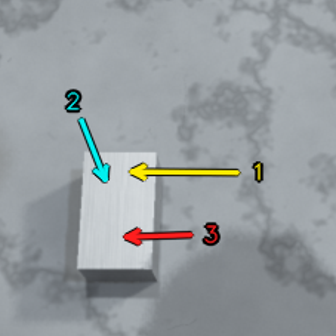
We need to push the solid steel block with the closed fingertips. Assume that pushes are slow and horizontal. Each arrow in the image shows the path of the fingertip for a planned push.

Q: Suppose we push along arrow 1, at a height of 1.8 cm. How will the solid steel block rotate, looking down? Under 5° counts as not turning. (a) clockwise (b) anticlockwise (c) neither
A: b
